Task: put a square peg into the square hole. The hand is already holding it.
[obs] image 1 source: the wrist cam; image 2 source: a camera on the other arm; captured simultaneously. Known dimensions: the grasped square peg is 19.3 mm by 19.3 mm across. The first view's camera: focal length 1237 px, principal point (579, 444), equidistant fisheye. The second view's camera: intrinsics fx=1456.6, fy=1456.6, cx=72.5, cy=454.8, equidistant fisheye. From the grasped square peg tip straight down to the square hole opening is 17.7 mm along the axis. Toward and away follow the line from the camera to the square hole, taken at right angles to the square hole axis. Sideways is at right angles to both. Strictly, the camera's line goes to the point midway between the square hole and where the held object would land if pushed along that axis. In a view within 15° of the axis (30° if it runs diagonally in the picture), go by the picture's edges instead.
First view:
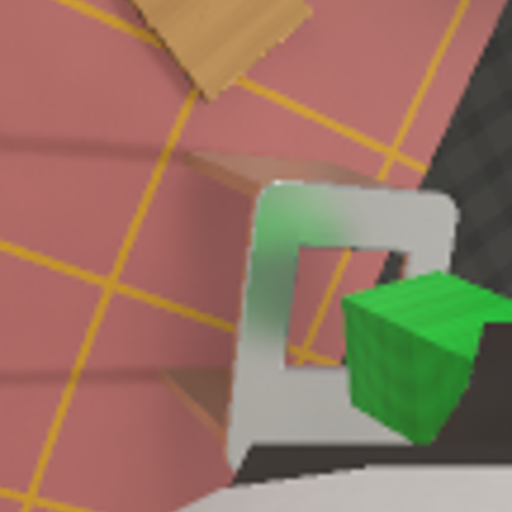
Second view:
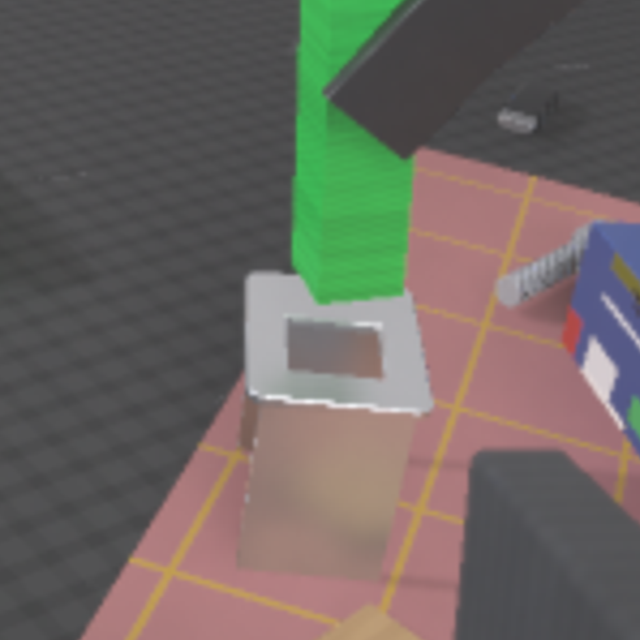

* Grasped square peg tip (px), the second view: (346, 278)
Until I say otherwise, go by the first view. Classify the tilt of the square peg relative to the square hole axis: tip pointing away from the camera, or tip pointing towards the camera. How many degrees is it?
5 deg towards
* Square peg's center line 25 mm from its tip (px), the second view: (353, 175)
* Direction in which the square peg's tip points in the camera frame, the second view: [0.04, 0.80, 0.60]
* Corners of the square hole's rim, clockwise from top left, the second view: (285, 316), (379, 325), (387, 378), (288, 368)
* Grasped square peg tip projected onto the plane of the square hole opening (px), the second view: (334, 346)
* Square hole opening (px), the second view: (335, 346)
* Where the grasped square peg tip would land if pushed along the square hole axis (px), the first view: (348, 310)
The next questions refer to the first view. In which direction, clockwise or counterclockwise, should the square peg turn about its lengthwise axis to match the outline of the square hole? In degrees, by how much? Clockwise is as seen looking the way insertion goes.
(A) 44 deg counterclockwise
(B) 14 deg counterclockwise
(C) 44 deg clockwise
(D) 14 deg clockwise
D
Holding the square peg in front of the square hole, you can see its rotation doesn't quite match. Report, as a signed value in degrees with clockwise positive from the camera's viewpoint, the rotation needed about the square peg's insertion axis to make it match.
+14 degrees
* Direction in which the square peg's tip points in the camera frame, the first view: [-0.66, -0.34, 0.67]
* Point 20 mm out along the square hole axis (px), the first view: (400, 340)
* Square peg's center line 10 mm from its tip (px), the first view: (427, 353)
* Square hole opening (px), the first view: (348, 310)
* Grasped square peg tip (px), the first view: (394, 336)
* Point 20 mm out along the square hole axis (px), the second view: (348, 269)
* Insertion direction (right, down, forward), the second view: [-0.05, 0.79, 0.61]
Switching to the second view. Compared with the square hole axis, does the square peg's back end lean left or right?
Left
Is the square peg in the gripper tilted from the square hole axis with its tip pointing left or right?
Right
